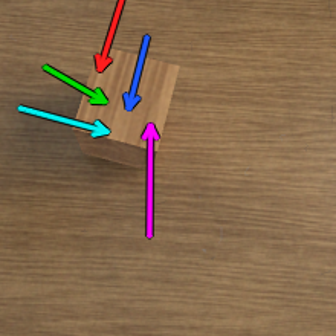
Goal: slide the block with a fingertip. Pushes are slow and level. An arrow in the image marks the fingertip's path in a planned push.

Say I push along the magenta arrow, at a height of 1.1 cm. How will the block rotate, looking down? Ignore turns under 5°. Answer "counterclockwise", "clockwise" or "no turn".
counterclockwise
